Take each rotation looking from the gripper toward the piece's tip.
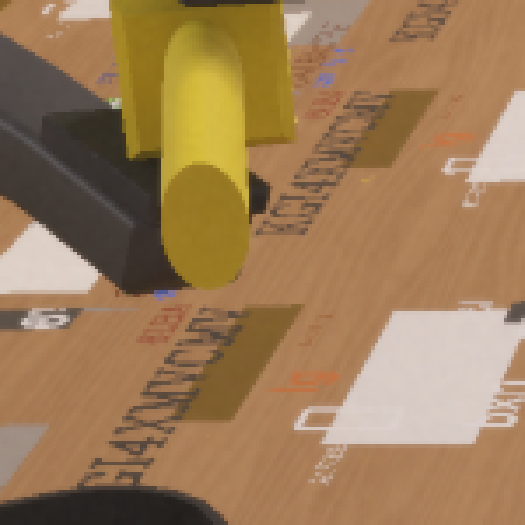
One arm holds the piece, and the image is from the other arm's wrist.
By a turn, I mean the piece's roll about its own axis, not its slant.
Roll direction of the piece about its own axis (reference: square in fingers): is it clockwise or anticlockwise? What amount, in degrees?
16° clockwise
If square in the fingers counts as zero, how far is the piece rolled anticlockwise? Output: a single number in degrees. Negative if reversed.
-16
